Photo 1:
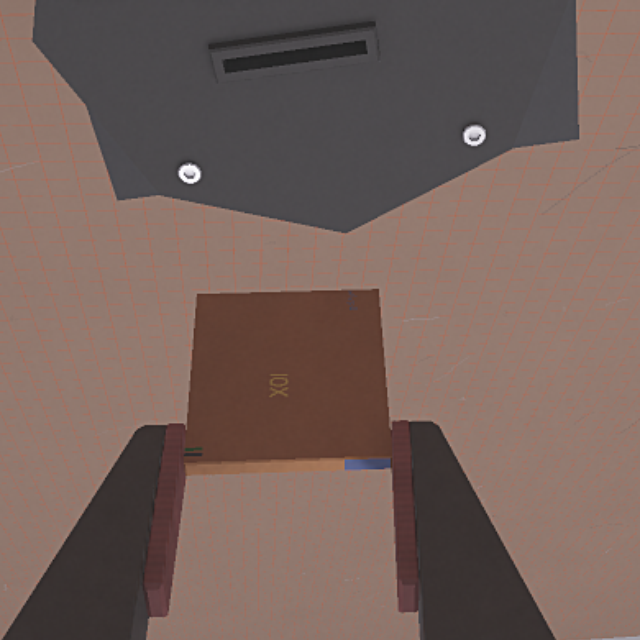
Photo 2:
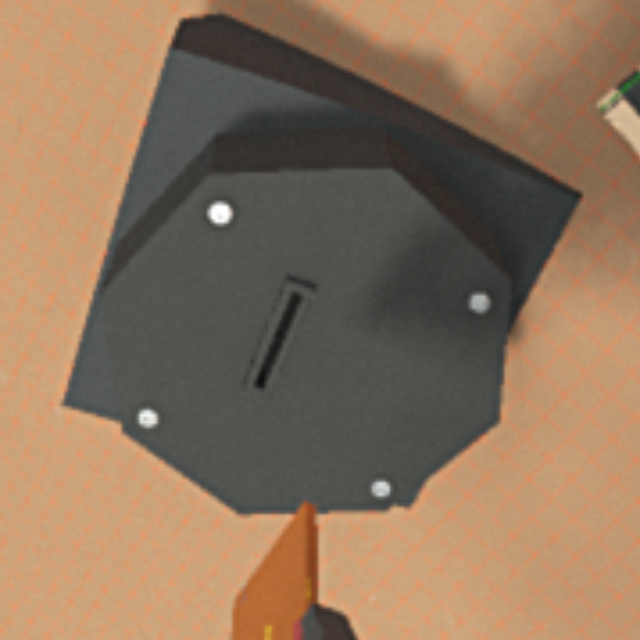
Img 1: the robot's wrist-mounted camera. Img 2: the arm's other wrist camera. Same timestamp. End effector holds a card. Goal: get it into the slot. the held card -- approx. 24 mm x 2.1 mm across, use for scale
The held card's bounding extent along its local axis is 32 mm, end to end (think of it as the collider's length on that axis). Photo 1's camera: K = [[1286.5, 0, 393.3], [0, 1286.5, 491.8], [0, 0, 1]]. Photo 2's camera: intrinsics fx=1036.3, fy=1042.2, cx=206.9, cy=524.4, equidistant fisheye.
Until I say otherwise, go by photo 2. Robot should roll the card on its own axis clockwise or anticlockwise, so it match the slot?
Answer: anticlockwise
